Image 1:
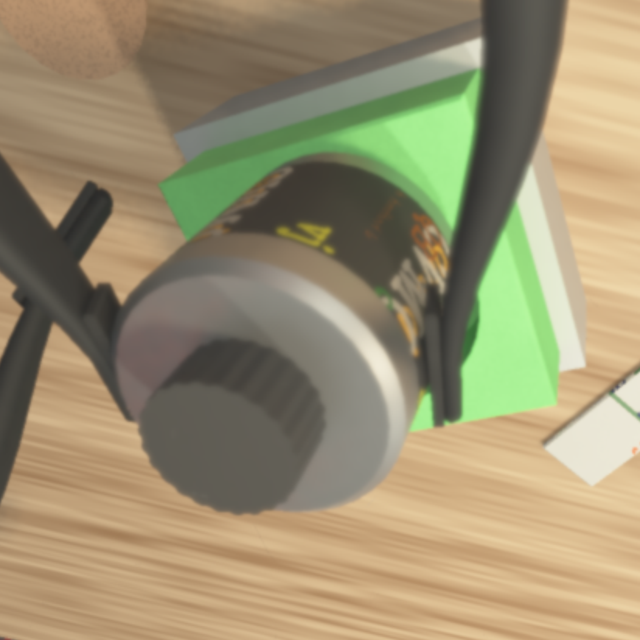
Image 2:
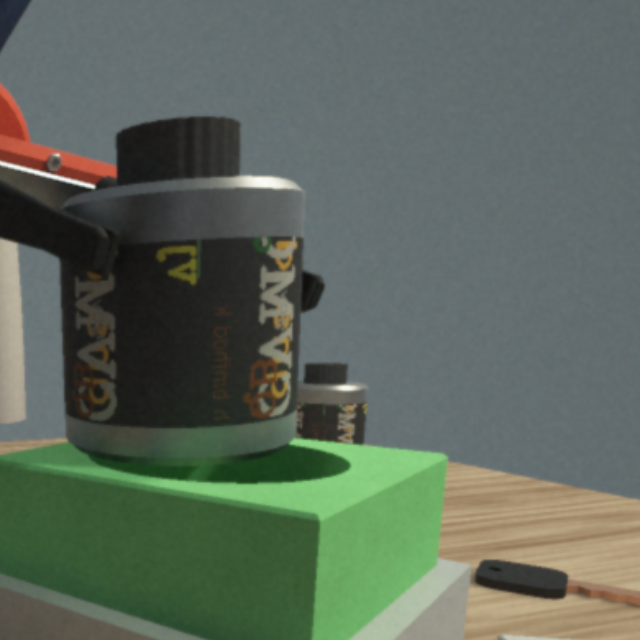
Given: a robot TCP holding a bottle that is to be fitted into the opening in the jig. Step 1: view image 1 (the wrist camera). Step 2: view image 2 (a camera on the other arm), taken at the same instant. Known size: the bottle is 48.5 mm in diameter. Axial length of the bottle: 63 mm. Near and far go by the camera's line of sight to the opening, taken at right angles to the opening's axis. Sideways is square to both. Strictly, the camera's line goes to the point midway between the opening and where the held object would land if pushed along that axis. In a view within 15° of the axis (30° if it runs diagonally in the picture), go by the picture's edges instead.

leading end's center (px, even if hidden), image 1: (352, 264)
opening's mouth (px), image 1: (362, 306)
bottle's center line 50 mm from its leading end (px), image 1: (255, 400)
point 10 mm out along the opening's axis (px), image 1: (350, 328)
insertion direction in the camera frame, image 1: [0.12, -0.55, 0.83]
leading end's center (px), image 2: (177, 441)
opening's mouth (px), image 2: (213, 456)
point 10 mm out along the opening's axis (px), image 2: (215, 408)
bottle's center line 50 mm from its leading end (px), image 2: (177, 200)
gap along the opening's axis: 2 mm
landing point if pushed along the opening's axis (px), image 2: (176, 449)
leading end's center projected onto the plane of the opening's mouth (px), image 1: (354, 261)
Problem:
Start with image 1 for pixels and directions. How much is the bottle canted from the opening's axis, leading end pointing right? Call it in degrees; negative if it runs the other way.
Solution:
2
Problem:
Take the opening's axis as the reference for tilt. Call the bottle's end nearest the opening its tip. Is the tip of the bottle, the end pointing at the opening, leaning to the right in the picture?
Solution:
Yes
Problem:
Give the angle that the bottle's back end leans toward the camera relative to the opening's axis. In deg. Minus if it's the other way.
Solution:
-3
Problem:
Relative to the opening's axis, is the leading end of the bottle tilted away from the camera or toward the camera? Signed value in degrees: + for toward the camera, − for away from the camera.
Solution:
3
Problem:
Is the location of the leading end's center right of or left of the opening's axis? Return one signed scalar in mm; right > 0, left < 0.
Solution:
-6
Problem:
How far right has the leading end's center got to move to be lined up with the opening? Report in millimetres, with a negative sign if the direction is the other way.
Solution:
6
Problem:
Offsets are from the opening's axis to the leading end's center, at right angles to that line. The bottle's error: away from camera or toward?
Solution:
Toward the camera.
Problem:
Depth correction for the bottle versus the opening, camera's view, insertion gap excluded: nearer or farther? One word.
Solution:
farther
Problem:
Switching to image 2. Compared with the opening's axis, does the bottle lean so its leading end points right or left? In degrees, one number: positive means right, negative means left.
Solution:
2
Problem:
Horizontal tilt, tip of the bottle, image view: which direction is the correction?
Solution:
Left
